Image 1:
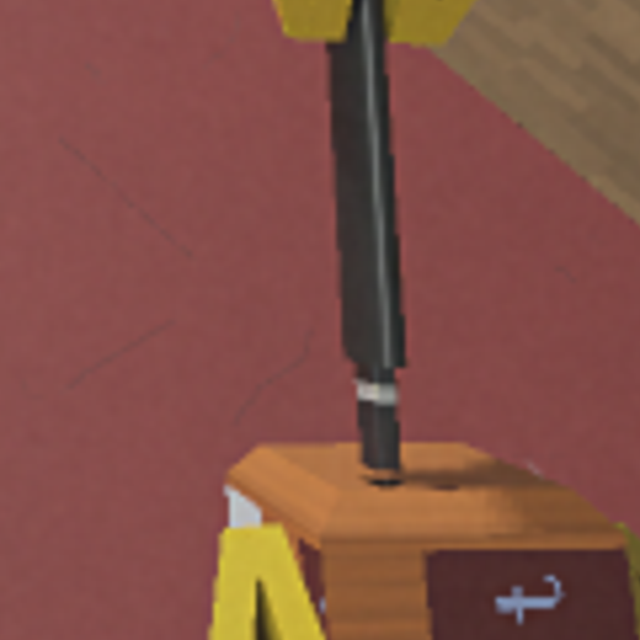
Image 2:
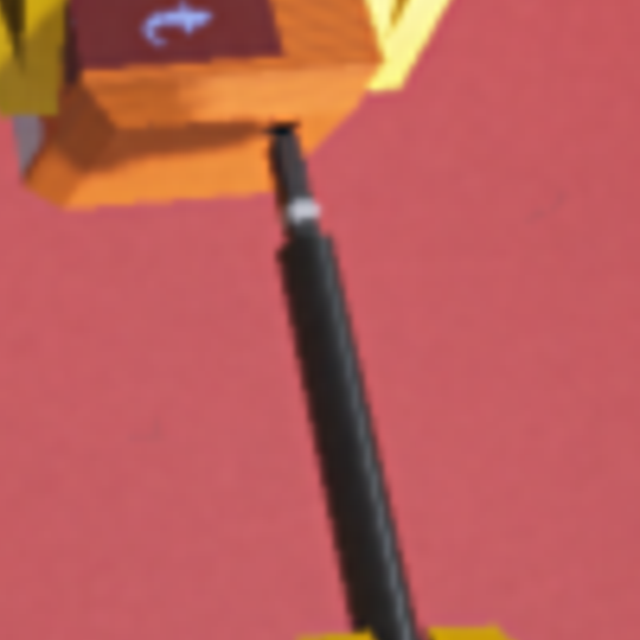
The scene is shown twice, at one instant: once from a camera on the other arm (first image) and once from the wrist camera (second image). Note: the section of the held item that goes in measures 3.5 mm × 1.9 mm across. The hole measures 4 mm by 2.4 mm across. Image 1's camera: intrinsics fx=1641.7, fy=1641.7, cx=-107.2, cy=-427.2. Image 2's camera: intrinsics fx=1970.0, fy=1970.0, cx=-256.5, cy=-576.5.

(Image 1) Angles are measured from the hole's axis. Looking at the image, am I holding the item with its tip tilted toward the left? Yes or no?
Yes

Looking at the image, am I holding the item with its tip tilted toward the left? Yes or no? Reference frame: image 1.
Yes

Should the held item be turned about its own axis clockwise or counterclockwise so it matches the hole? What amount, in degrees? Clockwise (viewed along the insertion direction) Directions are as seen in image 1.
Can't tell exactly from this view: probably between 32 deg clockwise and 16 deg counterclockwise. A closer look or another angle would help.

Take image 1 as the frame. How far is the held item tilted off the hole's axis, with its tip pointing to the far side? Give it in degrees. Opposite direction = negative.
-1
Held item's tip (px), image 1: (381, 468)
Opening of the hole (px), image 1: (382, 481)
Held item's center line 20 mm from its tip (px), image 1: (363, 177)
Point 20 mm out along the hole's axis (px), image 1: (355, 189)
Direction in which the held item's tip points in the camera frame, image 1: [-0.03, 0.94, -0.34]
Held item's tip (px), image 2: (282, 141)
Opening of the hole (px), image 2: (280, 129)
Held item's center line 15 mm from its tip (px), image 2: (330, 371)
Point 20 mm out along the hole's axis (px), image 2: (356, 440)
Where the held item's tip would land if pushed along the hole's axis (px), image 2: (279, 130)
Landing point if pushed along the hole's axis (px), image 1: (382, 481)
